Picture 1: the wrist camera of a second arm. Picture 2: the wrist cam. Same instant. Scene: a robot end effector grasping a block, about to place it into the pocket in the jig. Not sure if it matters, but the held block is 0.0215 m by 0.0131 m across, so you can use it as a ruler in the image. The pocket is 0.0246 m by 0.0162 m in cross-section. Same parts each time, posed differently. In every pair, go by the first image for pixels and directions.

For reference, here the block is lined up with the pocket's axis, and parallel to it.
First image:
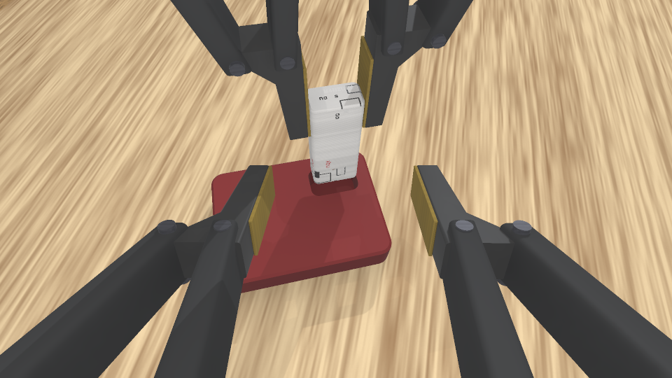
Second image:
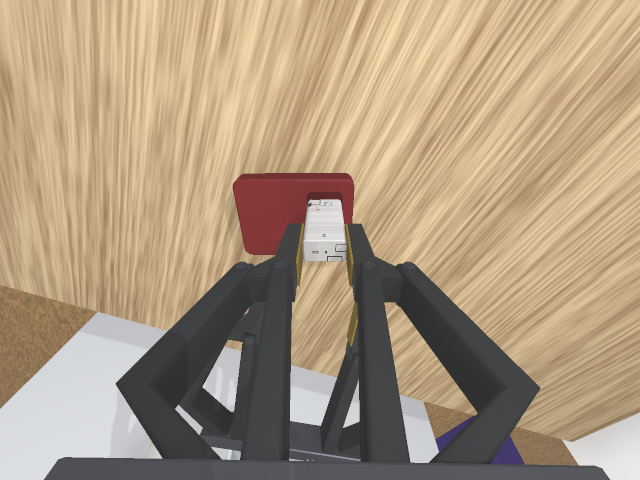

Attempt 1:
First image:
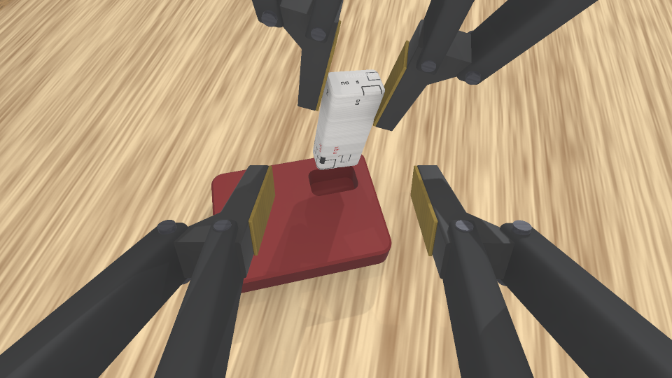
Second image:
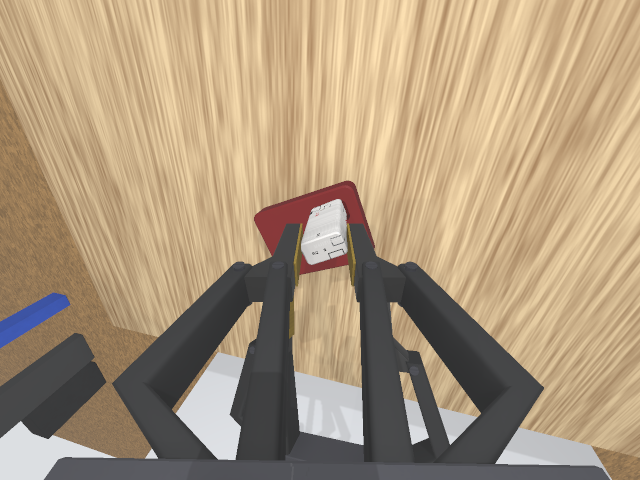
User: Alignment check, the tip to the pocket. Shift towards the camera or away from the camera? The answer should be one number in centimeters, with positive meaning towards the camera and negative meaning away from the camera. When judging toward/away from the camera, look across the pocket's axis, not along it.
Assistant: 0.57
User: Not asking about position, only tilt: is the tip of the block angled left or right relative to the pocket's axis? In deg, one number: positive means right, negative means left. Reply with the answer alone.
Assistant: -8
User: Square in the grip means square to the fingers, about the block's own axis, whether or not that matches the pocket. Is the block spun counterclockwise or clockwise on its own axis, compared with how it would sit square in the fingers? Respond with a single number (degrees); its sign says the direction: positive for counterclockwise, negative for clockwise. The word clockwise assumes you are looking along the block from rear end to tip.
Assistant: 23
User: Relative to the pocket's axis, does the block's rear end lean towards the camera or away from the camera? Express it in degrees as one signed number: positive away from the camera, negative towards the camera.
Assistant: -1
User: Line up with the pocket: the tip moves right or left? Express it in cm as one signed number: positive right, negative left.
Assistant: -0.09
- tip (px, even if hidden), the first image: [335, 157]
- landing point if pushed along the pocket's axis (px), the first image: [335, 170]

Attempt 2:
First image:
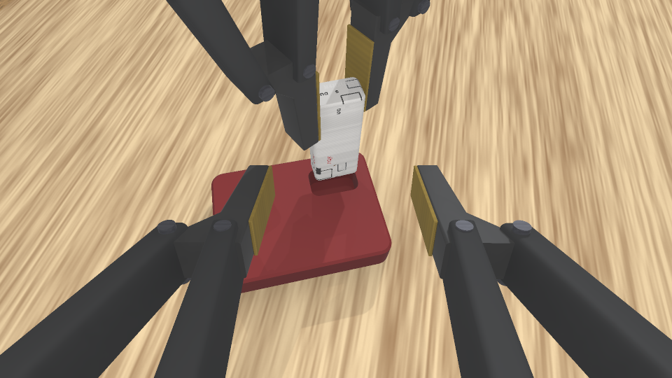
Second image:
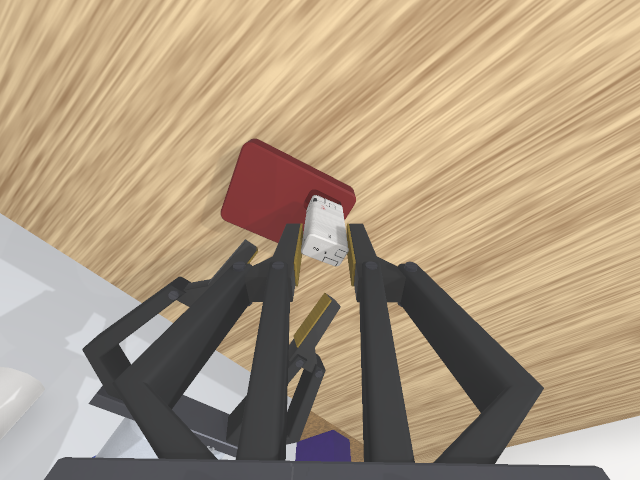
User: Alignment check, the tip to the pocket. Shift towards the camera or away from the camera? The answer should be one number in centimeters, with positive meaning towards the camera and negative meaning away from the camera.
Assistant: 0.22
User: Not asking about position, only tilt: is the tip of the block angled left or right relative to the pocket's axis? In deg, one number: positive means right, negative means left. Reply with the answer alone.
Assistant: 0
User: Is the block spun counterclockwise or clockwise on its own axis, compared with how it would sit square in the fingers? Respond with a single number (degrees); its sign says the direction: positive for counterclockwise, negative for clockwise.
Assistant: -25
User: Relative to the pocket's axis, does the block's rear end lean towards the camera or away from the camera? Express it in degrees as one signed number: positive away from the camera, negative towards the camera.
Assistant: 0
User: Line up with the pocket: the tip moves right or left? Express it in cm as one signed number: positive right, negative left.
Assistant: -0.02
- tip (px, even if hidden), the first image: [333, 166]
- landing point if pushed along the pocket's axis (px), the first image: [333, 176]

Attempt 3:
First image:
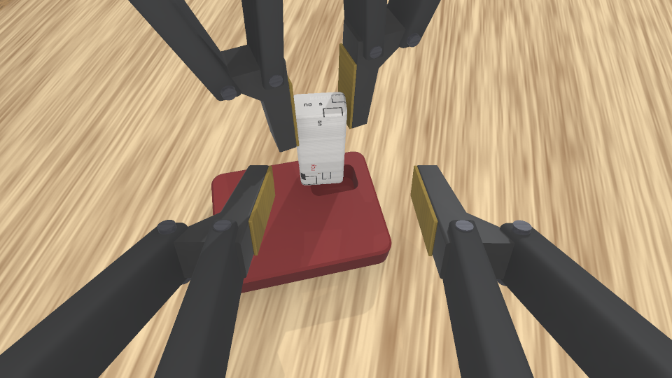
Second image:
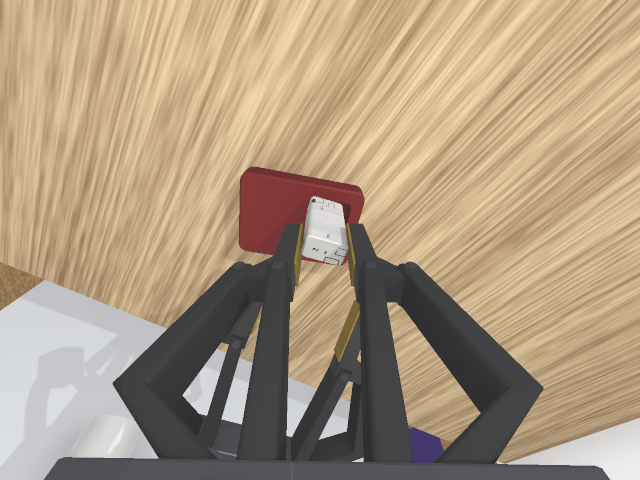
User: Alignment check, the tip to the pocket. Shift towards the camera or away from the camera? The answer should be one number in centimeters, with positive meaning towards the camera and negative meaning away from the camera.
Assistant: 0.19
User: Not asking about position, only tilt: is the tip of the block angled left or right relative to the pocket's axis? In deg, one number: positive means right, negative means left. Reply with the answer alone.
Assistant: 0
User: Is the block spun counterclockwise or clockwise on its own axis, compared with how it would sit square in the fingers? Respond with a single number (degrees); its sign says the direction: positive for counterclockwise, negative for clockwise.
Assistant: -19
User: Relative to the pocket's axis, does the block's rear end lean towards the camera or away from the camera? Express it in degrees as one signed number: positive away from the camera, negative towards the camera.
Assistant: 0
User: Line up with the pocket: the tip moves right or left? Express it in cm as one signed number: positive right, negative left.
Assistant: 0.60
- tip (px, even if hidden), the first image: [321, 174]
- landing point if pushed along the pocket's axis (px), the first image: [321, 176]

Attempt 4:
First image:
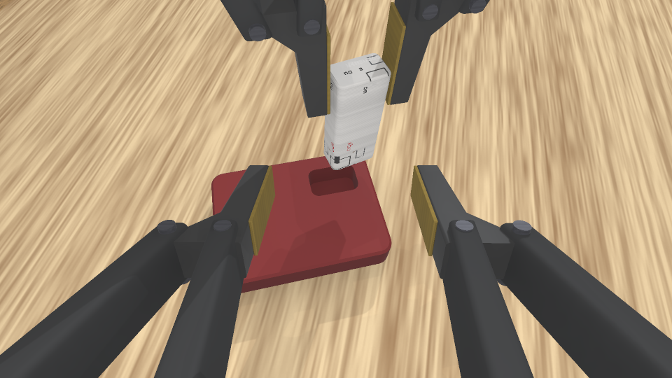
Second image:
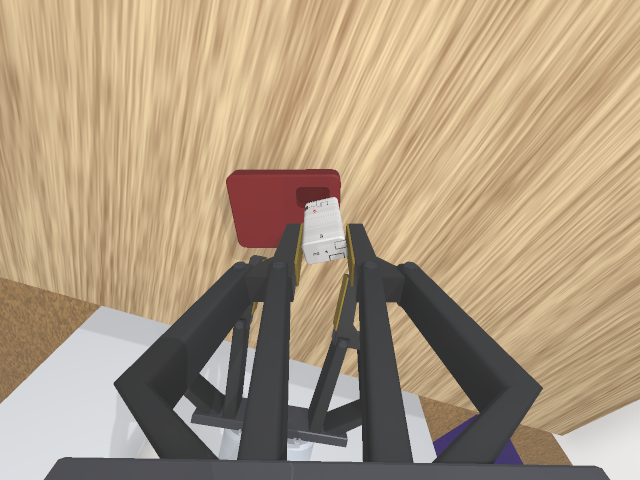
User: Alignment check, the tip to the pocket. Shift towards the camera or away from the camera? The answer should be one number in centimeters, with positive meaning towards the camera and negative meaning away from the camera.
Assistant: 0.20
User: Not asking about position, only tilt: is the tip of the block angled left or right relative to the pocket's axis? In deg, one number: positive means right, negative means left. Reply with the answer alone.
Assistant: -2
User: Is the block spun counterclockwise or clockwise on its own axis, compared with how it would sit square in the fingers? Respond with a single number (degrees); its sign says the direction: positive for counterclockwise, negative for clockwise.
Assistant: 12
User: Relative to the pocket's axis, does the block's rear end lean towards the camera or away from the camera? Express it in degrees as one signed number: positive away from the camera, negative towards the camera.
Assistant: 0
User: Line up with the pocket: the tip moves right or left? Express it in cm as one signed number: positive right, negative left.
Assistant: -0.70
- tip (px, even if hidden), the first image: [348, 154]
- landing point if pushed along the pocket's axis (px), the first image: [346, 177]

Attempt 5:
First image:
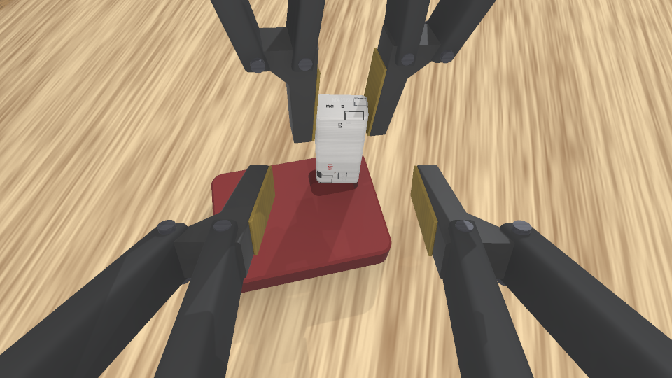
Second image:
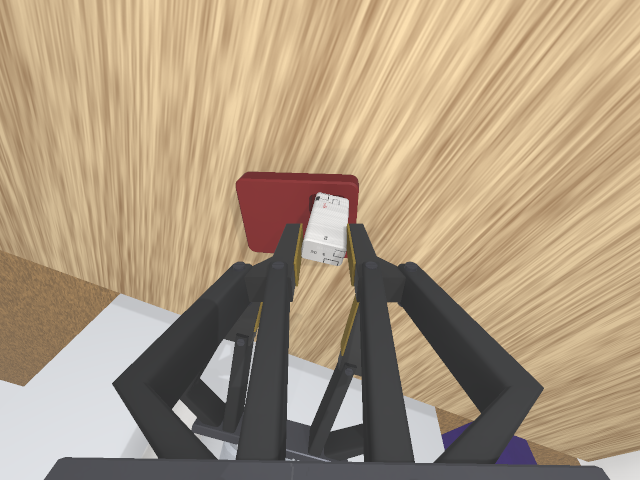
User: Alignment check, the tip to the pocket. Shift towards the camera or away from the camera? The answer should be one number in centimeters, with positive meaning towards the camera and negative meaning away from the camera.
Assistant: 0.31
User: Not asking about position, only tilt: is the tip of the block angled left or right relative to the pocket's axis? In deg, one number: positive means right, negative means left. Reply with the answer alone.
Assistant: -1
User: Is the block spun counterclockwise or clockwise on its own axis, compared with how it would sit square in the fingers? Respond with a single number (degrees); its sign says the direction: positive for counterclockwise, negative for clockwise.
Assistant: -12
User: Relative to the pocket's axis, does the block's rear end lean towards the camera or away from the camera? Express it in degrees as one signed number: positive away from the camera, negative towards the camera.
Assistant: -2
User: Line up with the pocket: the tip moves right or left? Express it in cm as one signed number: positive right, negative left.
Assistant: -0.21
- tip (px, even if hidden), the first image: [337, 173]
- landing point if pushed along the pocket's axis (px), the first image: [337, 174]
